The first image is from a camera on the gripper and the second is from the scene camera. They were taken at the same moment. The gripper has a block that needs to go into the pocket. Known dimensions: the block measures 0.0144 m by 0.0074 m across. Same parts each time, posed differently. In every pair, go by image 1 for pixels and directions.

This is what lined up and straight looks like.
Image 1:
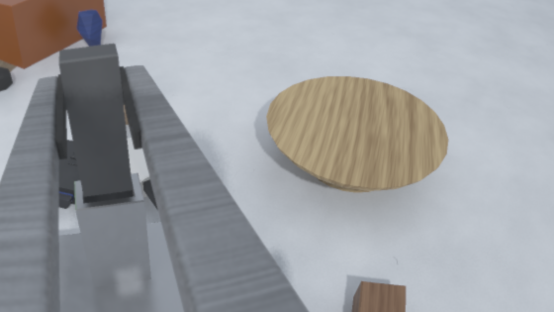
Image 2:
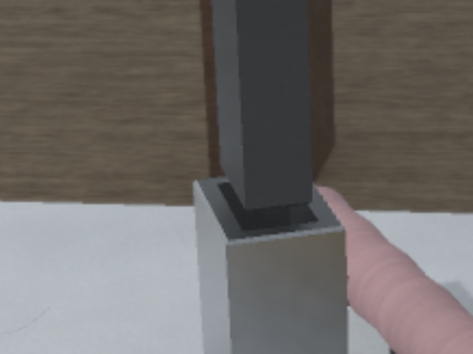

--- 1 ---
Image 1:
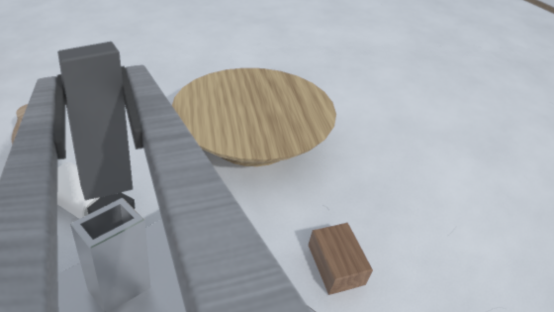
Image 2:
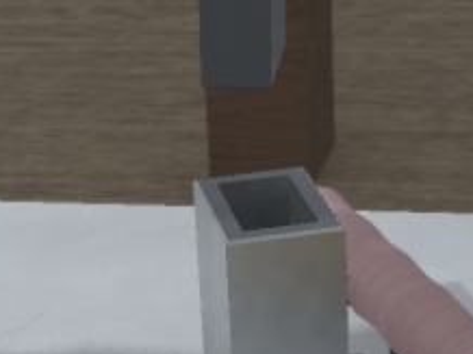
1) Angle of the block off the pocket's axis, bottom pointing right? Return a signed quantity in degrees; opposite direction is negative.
-1
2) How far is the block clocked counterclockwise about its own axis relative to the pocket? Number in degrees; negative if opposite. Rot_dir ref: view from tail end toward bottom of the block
-18
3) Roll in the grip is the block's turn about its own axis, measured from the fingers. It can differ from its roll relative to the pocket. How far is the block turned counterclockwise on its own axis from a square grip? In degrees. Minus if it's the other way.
8
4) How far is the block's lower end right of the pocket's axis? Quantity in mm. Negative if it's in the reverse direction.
1.4
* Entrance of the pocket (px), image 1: [107, 221]
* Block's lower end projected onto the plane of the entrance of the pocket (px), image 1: [112, 223]

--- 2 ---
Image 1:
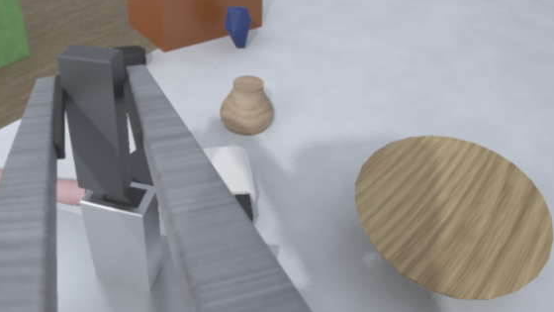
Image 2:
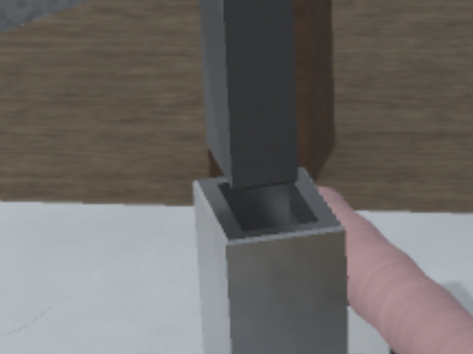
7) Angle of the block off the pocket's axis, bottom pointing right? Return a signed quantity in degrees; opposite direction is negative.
-1
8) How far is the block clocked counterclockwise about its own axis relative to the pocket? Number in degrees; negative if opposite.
1
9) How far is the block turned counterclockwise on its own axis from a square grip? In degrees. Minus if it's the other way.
-28
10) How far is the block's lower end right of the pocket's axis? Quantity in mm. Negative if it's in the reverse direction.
-3.6
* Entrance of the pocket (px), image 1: [118, 194]
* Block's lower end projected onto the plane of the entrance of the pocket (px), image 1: [106, 193]

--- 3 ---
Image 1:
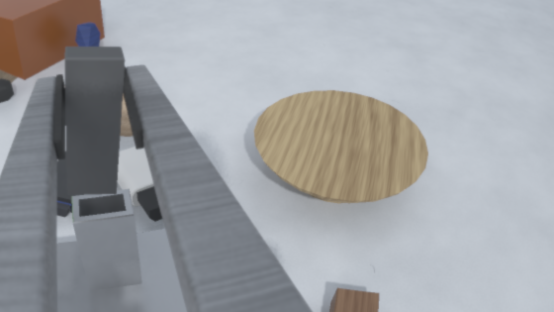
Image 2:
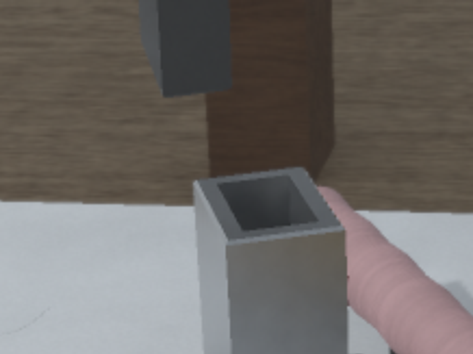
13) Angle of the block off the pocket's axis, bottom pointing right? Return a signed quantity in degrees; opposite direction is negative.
-8
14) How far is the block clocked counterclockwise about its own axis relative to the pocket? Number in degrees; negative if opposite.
0
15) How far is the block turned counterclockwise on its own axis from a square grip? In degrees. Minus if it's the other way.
0
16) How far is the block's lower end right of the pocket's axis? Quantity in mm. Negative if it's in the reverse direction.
-2.3
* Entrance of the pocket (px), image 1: [101, 205]
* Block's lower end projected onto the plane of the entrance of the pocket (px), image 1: [97, 222]

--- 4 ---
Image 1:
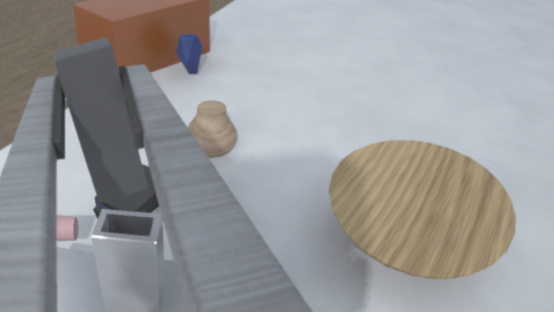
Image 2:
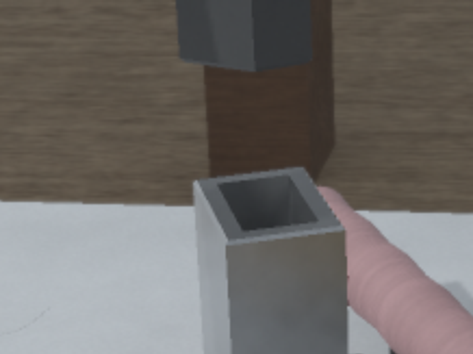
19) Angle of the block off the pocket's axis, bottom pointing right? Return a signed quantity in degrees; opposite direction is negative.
8
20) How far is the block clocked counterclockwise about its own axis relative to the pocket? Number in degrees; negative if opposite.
24
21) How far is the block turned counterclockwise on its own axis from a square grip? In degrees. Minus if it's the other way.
5
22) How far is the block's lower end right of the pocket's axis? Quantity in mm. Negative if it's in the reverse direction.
-0.6
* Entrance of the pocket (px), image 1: [127, 224]
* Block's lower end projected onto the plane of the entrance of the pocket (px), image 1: [125, 228]

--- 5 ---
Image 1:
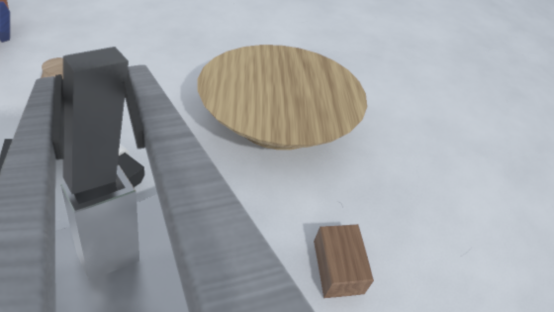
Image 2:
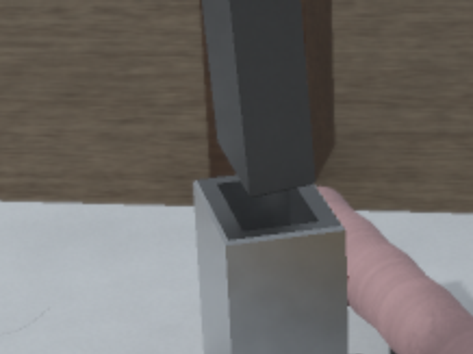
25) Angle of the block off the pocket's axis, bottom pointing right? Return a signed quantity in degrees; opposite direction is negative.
-8
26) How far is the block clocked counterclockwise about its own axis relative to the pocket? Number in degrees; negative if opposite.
3
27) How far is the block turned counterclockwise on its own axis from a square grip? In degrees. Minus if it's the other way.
20
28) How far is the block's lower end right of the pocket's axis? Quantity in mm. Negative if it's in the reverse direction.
-2.2
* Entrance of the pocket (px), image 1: [97, 187]
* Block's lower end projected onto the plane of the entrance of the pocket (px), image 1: [90, 188]
